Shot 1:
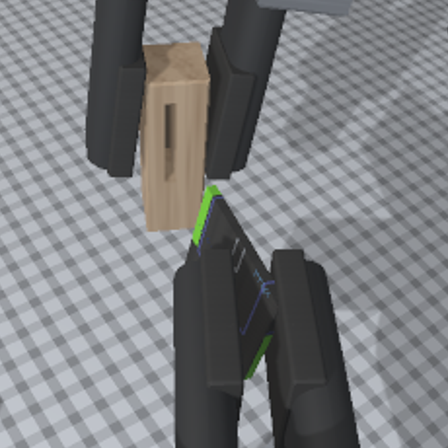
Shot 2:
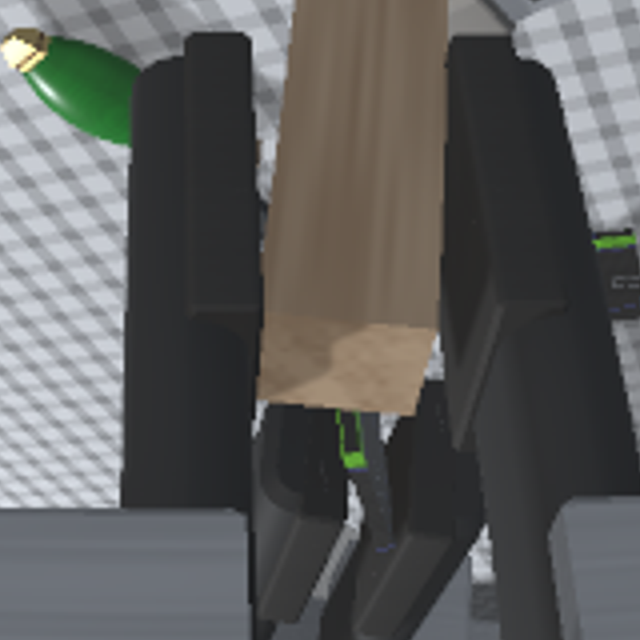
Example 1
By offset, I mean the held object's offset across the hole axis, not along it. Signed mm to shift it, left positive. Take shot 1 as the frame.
2.6 mm
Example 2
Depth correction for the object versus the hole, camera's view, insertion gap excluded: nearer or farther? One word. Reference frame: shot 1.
nearer
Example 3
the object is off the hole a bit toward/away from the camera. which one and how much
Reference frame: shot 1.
away, 1.9 mm
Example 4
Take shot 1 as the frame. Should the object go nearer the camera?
Yes
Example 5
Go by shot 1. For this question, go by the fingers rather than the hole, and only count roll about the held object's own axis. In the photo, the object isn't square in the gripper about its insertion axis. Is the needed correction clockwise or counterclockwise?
Counterclockwise
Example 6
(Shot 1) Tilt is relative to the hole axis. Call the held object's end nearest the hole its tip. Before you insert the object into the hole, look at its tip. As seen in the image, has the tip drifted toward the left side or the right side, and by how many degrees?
The left side, 14 degrees
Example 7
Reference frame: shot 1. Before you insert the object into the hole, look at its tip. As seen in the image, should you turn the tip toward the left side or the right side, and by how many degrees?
The right side, 14 degrees
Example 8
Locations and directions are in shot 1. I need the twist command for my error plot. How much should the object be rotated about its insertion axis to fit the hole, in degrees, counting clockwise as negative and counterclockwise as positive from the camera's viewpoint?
11°
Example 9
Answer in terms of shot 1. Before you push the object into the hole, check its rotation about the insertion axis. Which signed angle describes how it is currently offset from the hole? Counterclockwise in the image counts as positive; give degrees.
-11°
